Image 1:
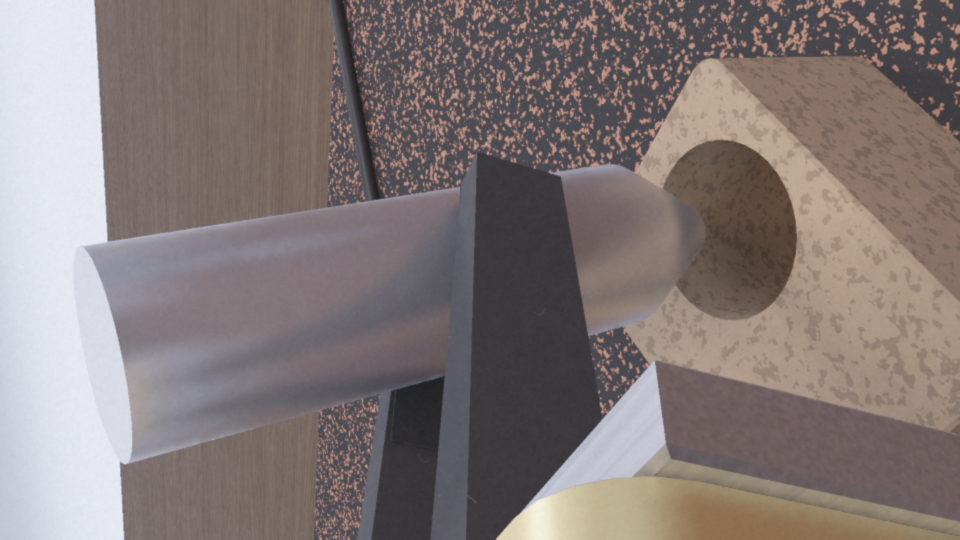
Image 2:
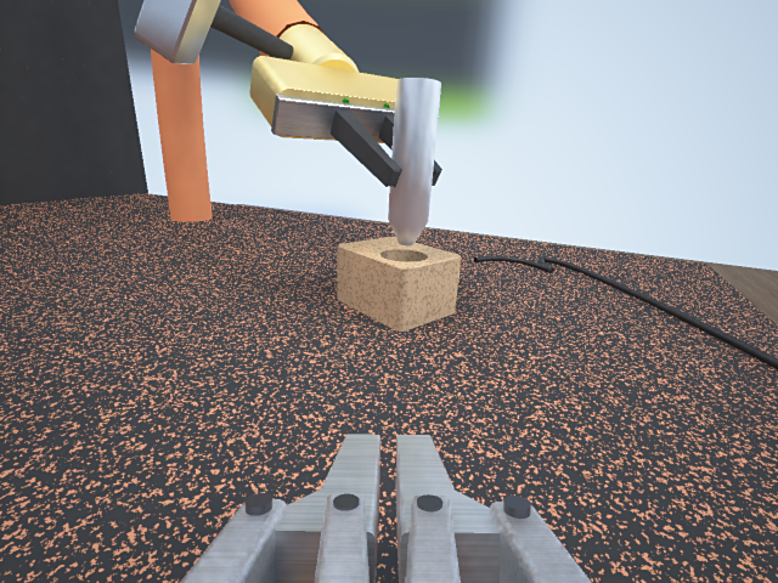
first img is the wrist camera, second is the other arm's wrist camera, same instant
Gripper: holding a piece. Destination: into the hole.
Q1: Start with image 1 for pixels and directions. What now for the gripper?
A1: Swing the piece's tail end 3 degrees toward the top of the picture, pivoting on its leading end. Then push it straight in.
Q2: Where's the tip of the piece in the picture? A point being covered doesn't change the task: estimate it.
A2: [685, 229]
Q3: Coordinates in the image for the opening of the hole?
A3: [721, 230]
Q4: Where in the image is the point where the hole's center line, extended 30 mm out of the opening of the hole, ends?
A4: [592, 251]
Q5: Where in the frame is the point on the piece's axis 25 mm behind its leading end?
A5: [573, 253]
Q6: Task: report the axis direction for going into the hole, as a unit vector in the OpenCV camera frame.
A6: [0.83, -0.13, 0.54]
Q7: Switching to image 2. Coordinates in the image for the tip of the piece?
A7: [406, 244]
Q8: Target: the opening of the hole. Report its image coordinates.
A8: [404, 255]
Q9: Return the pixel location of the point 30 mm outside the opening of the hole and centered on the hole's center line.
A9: [406, 210]
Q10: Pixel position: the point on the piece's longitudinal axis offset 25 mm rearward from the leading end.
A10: [409, 206]
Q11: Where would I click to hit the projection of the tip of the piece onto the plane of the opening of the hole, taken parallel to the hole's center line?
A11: [405, 255]
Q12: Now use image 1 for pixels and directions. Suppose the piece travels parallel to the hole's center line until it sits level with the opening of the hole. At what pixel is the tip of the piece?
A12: [716, 224]
